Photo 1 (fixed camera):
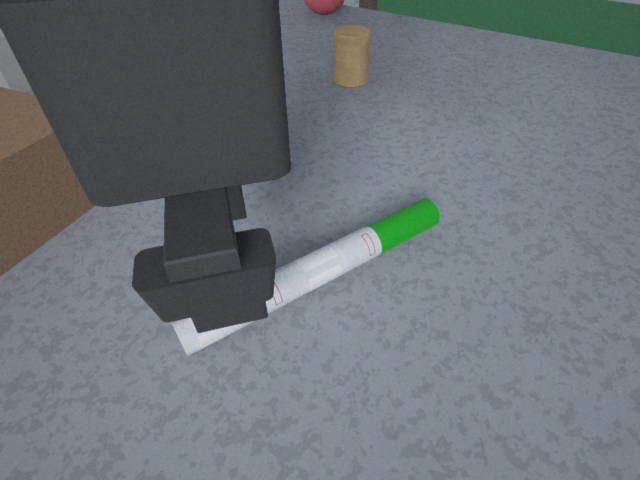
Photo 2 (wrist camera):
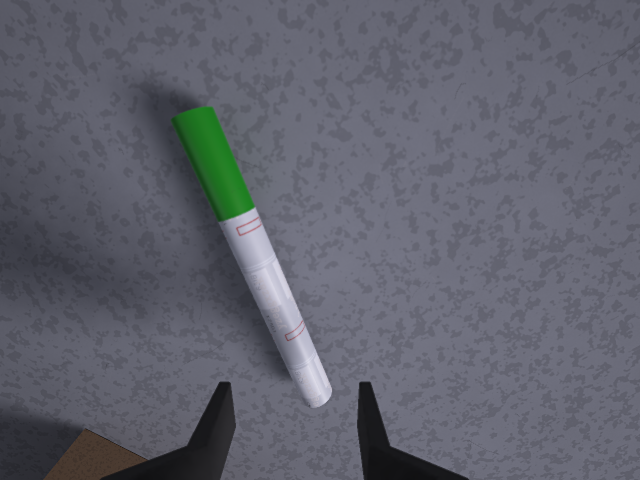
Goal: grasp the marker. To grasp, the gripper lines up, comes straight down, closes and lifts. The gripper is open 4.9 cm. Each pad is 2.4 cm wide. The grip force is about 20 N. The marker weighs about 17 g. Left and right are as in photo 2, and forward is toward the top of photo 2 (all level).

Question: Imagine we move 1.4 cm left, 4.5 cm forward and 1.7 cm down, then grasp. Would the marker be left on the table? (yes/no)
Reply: yes

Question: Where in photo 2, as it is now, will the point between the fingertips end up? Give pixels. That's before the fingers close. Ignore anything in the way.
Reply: [262, 281]
